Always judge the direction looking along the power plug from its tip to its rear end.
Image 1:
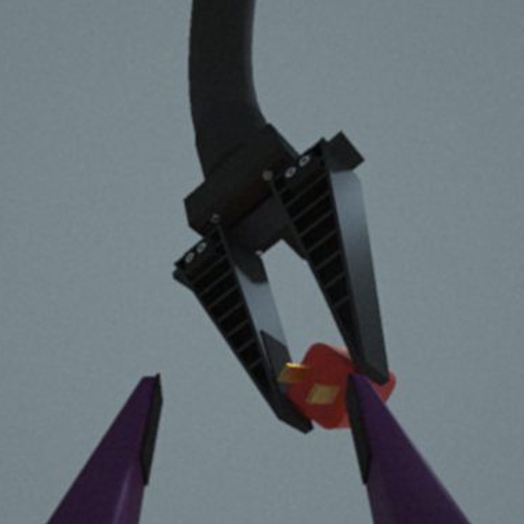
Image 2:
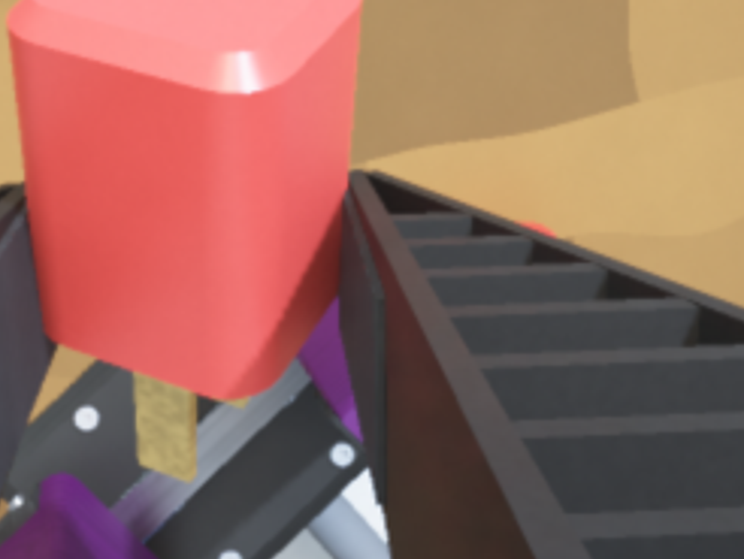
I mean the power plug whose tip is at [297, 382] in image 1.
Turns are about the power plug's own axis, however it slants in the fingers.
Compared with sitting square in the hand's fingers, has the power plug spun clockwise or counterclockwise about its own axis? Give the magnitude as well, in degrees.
27 deg counterclockwise
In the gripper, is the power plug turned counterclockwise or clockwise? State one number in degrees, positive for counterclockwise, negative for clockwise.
27
